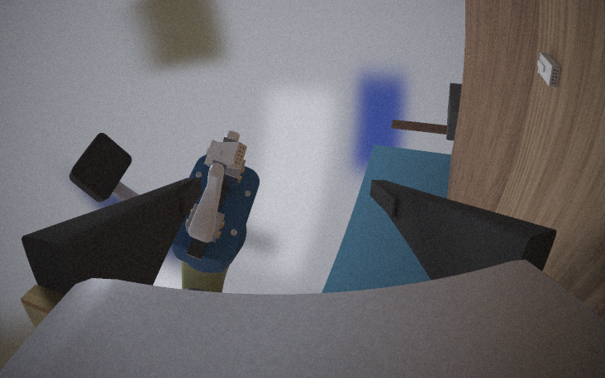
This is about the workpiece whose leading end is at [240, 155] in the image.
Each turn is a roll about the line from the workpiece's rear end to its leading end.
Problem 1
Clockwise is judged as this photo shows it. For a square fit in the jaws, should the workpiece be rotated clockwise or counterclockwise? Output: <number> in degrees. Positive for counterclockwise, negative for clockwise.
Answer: -18
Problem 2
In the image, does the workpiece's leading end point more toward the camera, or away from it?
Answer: Toward
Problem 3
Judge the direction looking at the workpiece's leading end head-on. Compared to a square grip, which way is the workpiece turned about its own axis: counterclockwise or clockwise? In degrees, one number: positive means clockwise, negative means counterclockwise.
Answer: -18
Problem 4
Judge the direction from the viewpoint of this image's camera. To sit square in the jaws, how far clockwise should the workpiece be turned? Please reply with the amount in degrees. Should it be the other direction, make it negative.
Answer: 18
